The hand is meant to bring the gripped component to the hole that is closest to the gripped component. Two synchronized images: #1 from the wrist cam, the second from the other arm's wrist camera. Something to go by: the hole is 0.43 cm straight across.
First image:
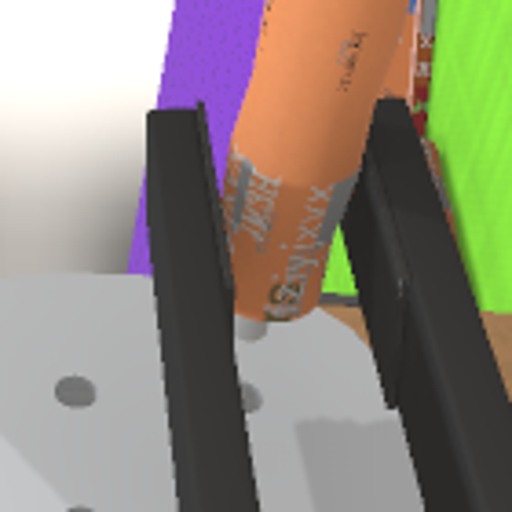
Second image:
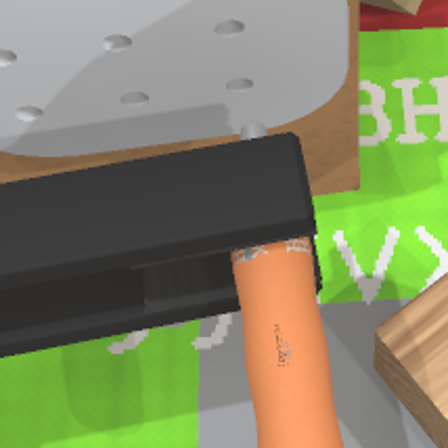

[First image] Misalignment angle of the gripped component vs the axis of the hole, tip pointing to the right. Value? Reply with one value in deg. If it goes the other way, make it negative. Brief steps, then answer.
Tip at (246, 327)
30 mm back along its center line: (319, 68)
If it were straight, that would be at (298, 72)
The difference has a component of 19.5 px to the right
At about 12.03 px/mm, that's 19.5 / 12.03 = 1.6 mm
Its back end leans asin(1.6 / 30) = 3° that way, so its tip points to the left
So: -3

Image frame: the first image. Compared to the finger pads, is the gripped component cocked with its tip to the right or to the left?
left

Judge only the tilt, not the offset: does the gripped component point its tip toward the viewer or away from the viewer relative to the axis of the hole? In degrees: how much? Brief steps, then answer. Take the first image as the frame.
If it were straight, the gripped component would be seen about 46° from end-on
It's seen about 49° from end-on
Its back end leans 49 - 46 = 3° away from the viewer, so its tip points toward the viewer
So: 3° toward
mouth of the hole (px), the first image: (241, 397)
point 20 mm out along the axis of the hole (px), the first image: (273, 244)
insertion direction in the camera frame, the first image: [-0.08, 0.78, 0.62]
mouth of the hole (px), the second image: (239, 85)
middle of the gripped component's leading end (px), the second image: (252, 128)
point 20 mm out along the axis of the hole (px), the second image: (252, 202)
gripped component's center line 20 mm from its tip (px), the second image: (271, 253)
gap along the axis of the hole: 8.2 mm
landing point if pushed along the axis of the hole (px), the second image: (247, 82)
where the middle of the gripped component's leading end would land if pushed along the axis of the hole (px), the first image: (234, 387)
